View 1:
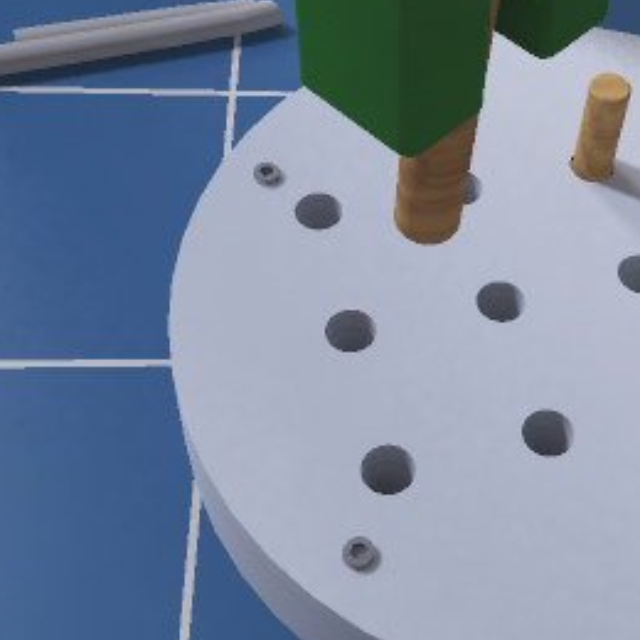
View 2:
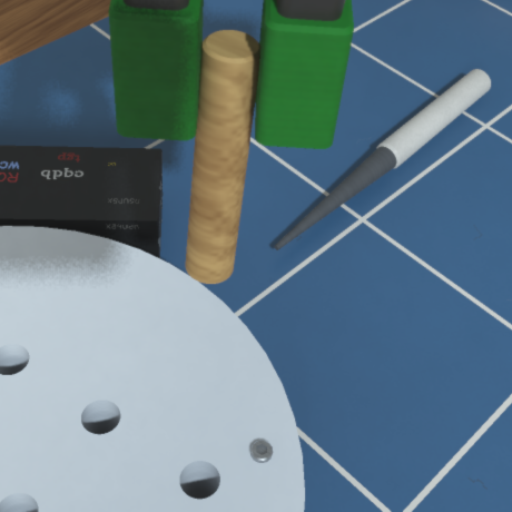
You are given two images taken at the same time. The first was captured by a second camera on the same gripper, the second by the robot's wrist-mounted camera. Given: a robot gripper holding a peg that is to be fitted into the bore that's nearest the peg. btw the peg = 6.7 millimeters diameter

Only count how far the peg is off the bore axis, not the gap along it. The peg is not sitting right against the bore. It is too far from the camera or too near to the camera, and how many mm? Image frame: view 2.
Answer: Too far from the camera, by 2.9 mm.
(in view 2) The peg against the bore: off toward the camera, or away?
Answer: away
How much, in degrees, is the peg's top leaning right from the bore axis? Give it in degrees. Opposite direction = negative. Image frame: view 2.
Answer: 2
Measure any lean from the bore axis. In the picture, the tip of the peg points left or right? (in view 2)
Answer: left
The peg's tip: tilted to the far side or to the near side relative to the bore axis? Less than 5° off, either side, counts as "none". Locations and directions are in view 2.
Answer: none
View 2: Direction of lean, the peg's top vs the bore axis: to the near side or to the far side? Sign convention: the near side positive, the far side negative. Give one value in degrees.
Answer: -4
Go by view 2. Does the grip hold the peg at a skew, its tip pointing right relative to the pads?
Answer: No
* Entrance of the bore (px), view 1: (388, 469)
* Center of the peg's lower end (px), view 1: (427, 219)
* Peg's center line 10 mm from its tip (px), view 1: (435, 159)
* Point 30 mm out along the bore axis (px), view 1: (395, 348)
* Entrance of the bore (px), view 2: (199, 479)
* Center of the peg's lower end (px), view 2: (209, 268)
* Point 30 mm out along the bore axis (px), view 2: (204, 391)
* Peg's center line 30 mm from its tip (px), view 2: (227, 88)
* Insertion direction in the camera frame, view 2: [-0.08, 0.69, 0.72]
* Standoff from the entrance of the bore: 56.9 mm
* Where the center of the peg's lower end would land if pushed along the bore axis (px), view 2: (200, 464)
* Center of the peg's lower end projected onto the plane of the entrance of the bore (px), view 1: (404, 482)
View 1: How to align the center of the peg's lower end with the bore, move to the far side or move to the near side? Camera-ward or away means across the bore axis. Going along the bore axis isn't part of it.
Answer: Far side
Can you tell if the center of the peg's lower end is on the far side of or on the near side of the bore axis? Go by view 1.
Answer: Near side
